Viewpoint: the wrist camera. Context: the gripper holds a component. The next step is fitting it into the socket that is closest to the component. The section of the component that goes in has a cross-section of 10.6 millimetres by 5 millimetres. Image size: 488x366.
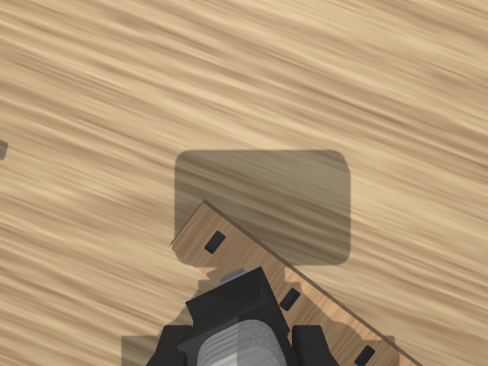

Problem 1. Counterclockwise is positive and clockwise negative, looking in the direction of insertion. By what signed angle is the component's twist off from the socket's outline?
-28.5°
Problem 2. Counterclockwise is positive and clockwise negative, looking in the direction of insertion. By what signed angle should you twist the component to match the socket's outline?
+28.5°
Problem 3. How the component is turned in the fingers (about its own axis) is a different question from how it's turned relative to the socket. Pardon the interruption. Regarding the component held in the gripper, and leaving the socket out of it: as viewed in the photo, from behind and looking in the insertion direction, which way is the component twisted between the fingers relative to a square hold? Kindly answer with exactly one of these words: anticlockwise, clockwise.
anticlockwise
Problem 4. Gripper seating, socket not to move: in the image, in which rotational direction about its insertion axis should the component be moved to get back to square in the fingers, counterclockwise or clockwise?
Clockwise
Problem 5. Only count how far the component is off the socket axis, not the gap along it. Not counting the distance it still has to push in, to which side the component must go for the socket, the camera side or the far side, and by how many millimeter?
To the camera side, 3 mm.
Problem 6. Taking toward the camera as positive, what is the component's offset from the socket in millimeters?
-3 mm
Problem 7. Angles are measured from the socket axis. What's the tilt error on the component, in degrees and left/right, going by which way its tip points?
2.8° left
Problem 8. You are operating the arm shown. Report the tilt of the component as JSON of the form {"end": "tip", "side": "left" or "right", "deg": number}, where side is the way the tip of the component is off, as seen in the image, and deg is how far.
{"end": "tip", "side": "left", "deg": 2.8}
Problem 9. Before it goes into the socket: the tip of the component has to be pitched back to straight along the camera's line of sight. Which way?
Toward the lens
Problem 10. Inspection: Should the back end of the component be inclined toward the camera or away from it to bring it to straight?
The back end should be inclined 2.6° away from the camera.
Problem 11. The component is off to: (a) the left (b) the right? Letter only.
b
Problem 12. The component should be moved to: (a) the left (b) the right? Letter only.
a
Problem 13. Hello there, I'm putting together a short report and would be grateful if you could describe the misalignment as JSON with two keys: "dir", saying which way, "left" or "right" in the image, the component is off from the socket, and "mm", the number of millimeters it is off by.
{"dir": "right", "mm": 10}
